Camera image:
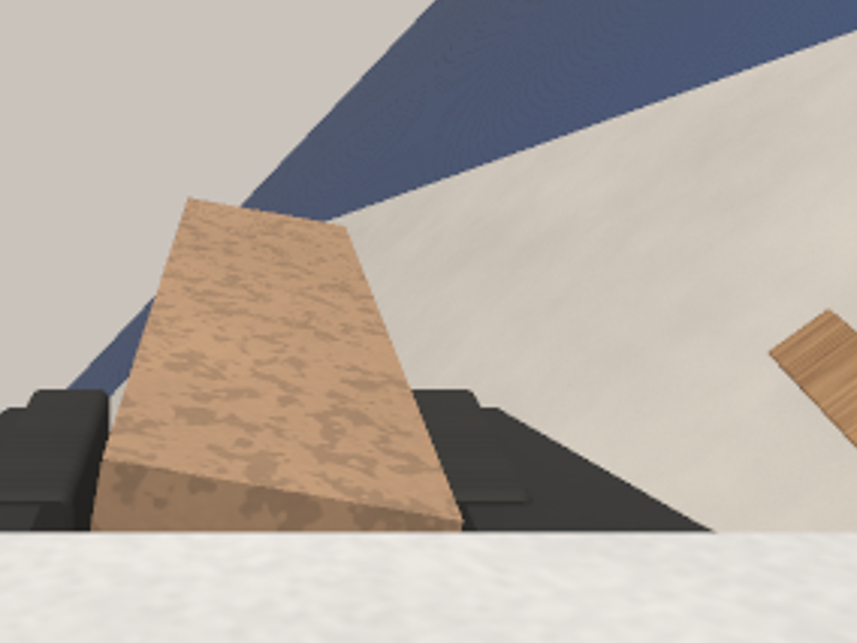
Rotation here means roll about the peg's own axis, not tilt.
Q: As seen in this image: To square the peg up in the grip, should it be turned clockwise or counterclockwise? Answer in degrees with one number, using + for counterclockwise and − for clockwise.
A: 10
